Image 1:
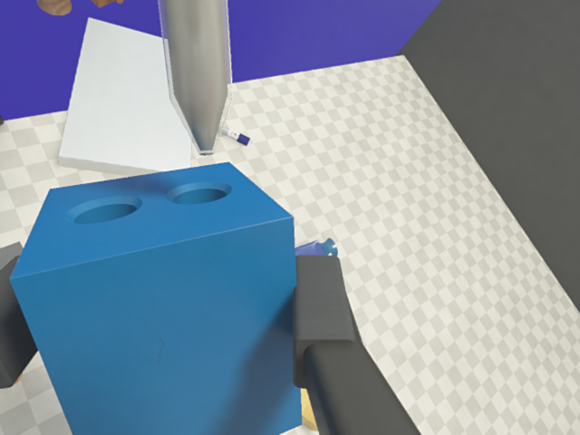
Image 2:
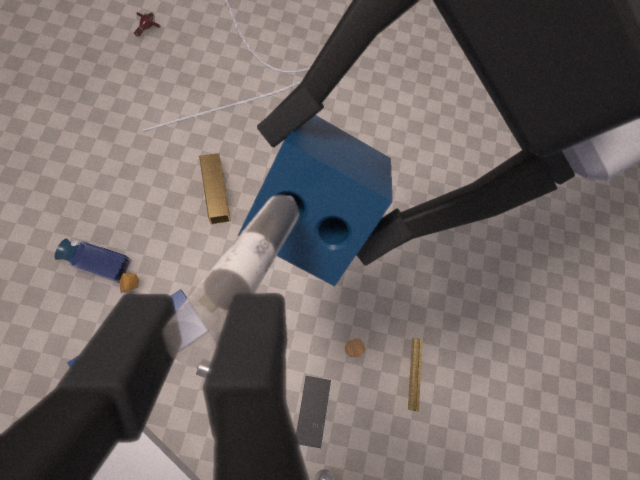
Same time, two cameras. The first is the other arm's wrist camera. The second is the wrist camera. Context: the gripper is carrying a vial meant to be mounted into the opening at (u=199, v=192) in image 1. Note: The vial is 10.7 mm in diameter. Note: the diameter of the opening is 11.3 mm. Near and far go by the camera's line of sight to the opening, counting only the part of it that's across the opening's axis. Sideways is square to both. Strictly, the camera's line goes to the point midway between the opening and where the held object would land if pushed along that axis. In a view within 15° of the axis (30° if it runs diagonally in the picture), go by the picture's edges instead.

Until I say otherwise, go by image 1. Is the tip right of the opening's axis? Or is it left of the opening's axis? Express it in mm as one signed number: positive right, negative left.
2.4

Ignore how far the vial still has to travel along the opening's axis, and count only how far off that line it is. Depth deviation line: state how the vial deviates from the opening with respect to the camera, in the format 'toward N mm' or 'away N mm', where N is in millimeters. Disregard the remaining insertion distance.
toward 7.6 mm

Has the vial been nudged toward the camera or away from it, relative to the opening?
Toward it

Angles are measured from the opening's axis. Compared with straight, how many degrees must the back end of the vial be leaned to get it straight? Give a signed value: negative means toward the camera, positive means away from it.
-2°

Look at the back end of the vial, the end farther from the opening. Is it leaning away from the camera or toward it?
Away

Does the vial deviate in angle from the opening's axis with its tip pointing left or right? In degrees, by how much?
left, 3°
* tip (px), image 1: (206, 154)
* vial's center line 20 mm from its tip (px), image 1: (195, 32)
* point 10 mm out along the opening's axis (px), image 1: (192, 144)
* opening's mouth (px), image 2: (288, 209)
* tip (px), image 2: (290, 200)
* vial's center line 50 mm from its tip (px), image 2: (232, 282)
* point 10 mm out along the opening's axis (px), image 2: (282, 220)
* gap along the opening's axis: 9.7 mm
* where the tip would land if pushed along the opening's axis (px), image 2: (295, 189)
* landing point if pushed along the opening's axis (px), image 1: (213, 203)
